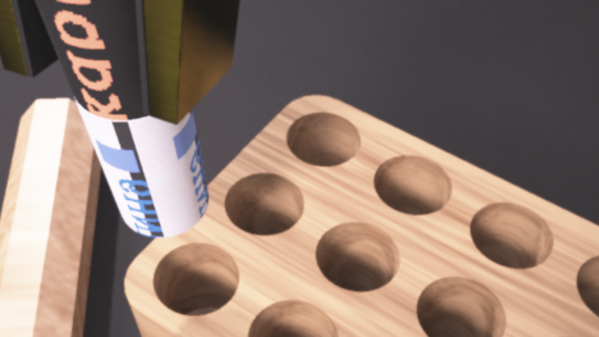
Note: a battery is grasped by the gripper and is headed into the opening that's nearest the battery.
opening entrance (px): (196, 278)
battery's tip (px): (164, 201)
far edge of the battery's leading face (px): (158, 167)
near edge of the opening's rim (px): (203, 315)
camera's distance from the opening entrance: 16.4 cm
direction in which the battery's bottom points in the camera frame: [0.02, 0.46, 0.89]
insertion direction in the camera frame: [-0.01, 0.51, 0.86]
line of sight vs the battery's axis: 38°
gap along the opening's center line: 23 mm
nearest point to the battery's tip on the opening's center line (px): (186, 223)
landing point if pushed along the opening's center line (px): (176, 257)
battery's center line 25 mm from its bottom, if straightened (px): (147, 121)
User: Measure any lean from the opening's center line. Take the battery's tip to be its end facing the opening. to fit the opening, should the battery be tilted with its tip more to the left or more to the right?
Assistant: left
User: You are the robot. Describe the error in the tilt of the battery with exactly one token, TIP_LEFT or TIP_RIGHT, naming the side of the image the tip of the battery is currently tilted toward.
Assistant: TIP_RIGHT
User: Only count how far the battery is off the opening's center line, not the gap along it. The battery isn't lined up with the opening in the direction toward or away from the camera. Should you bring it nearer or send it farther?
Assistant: Nearer
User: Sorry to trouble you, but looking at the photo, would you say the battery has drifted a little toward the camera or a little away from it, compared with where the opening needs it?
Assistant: away
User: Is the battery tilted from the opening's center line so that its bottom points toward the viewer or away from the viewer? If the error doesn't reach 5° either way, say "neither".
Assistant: neither
